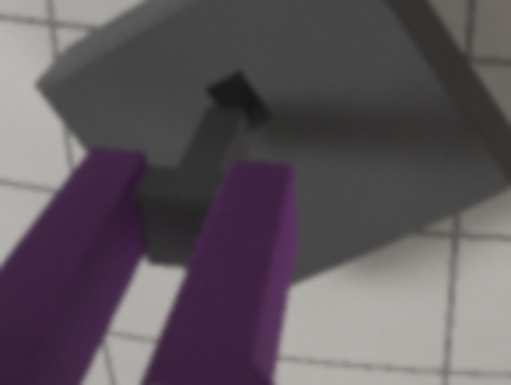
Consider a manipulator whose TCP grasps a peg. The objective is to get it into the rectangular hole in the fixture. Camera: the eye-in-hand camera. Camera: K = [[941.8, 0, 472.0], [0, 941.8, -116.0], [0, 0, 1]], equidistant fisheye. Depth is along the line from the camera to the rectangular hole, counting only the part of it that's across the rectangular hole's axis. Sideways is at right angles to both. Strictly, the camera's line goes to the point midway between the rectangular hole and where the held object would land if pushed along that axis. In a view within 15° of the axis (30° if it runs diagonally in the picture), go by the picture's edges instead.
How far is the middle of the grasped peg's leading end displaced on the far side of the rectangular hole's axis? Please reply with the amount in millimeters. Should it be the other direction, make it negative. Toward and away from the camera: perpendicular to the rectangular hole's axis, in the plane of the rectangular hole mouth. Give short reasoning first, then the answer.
Leading end at (228, 131), rectangular hole at (239, 103)
Gap along the axis ≈ 2.9 mm
Pushed straight in, it lands at (232, 122)
Its miss has a component of 19.7 px further from the camera
Scale that way ≈ 5.42 px/mm
Offset = 19.7 / 5.42 = 3.6 mm
Final answer: +3.6

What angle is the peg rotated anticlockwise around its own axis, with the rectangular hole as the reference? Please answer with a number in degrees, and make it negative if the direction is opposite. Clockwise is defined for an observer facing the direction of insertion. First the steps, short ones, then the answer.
Across its leading end, its midline runs from (210, 130) to (247, 132)
Matched to the rectangular hole, that would run from (213, 139) to (243, 124)
So it's rolled about 32° clockwise
Final answer: -32
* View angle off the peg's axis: 34 degrees
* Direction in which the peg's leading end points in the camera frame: [0.00, -0.27, 0.96]
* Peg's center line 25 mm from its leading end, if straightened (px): (183, 230)
